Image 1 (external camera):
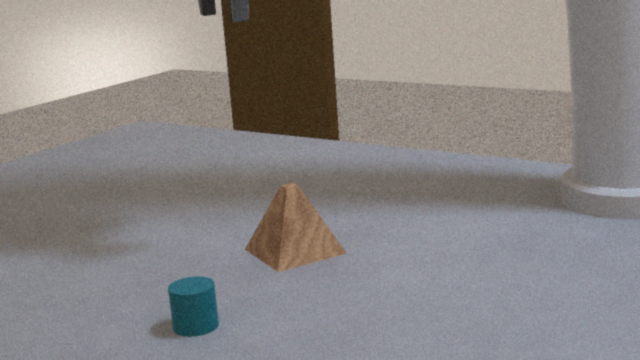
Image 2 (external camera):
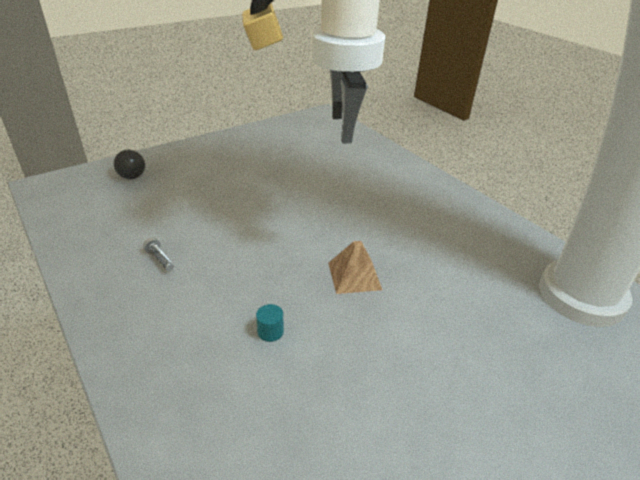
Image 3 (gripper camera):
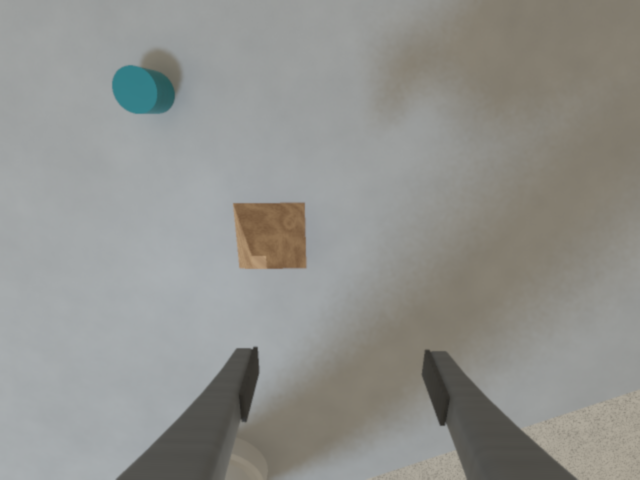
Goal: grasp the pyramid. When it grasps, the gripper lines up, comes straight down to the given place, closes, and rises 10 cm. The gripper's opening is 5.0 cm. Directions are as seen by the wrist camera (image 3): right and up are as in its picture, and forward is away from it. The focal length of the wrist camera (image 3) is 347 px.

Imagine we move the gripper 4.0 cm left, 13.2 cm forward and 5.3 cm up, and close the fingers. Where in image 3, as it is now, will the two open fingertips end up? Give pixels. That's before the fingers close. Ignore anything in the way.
(234, 215) and (307, 216)

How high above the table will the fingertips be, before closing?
1.9 cm

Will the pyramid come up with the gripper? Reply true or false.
false
